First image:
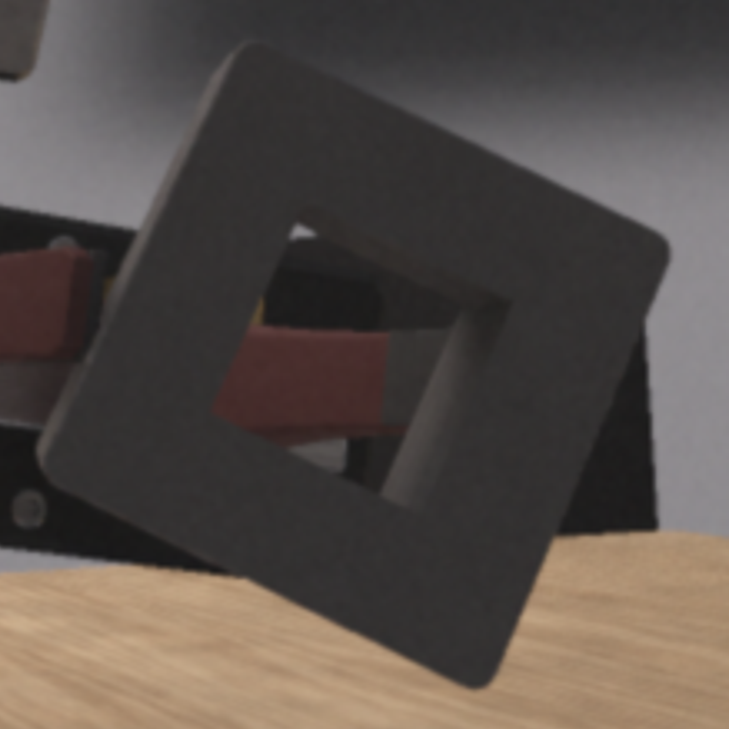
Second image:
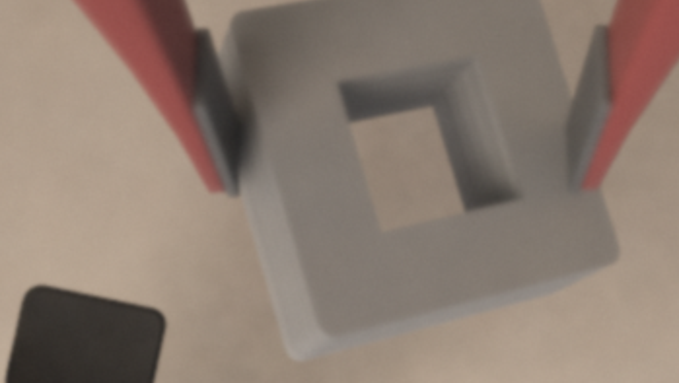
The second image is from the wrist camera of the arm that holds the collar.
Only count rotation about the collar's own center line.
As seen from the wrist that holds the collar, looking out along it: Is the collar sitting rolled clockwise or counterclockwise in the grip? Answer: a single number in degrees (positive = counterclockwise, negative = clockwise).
+16.8

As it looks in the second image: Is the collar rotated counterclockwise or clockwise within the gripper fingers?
counterclockwise
